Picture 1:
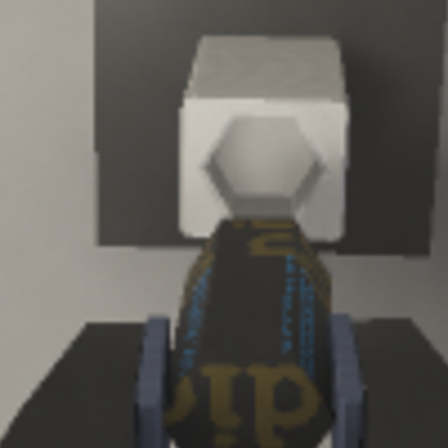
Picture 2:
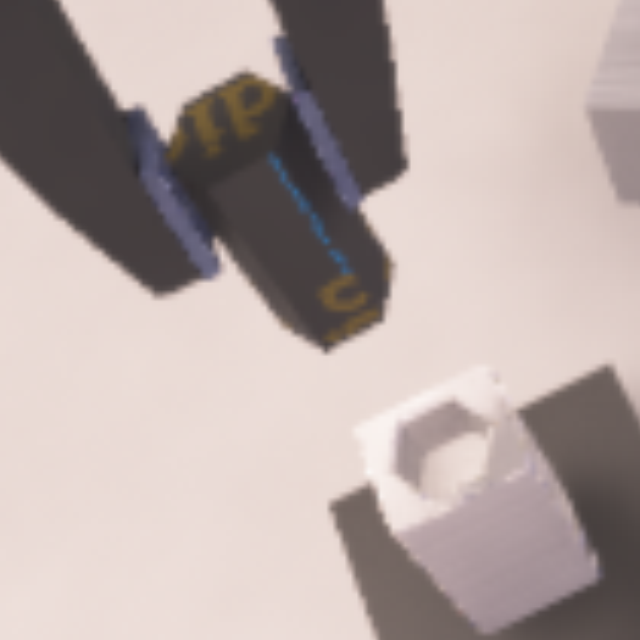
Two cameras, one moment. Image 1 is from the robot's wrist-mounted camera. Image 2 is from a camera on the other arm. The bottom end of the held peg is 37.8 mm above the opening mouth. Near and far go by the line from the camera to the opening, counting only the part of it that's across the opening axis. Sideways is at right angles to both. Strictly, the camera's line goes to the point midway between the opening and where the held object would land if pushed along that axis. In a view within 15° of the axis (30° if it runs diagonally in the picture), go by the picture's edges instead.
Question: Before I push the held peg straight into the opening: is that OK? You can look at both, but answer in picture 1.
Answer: Not yet. Roll the held peg 2° clockwise, as seen from its back end. Then slide it straight in.
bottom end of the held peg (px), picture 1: (258, 275)
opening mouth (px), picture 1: (263, 171)
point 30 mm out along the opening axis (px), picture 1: (259, 250)
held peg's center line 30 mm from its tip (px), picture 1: (247, 406)
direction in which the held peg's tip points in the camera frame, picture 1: [0.03, -0.34, 0.94]
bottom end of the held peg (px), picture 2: (338, 295)
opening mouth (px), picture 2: (440, 446)
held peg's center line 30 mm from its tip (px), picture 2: (235, 142)
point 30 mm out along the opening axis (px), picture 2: (361, 331)
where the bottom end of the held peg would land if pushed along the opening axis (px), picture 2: (440, 445)
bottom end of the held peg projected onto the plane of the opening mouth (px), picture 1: (264, 170)
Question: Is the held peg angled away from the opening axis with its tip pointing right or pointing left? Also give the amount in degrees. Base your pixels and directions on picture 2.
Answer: right, 1°
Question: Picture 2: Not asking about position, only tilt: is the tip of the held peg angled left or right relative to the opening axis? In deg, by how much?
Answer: right, 1°
